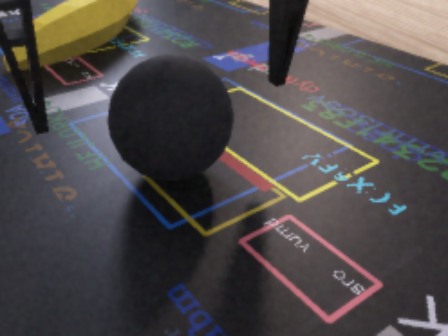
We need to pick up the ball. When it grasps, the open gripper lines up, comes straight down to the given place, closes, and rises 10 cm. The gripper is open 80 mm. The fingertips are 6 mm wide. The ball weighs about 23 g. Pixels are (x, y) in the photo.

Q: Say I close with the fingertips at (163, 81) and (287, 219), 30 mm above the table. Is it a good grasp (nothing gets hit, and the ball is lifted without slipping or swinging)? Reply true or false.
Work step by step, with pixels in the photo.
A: Way in: a finger hits the ball at (163, 56).
Answer: false
